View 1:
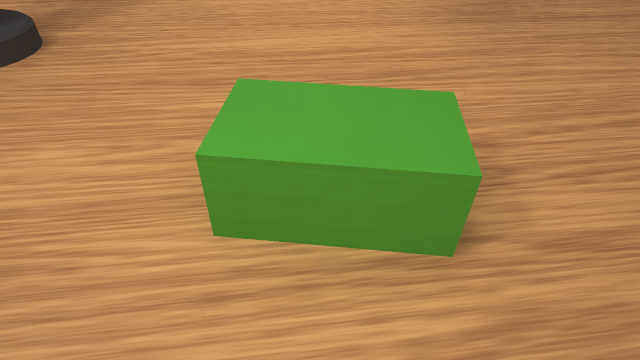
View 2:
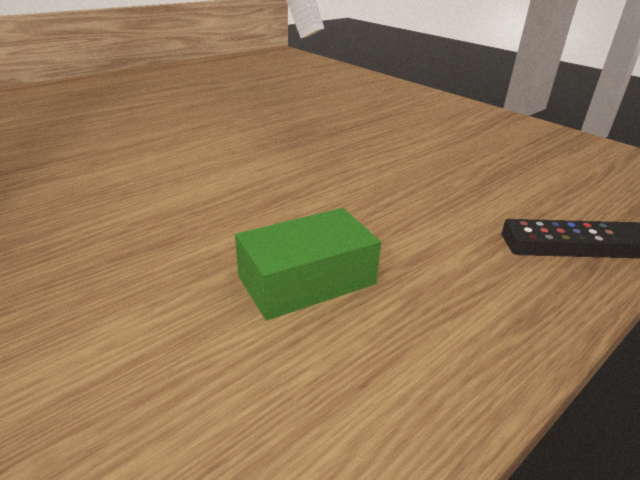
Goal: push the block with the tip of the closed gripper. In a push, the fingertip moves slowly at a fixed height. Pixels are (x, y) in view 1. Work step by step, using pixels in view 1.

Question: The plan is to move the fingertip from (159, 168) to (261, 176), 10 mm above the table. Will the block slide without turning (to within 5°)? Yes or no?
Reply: Center of mass: (338, 161)
The line of the push goes through the center of mass.
That leaves almost no lever to turn it.
Answer: Yes
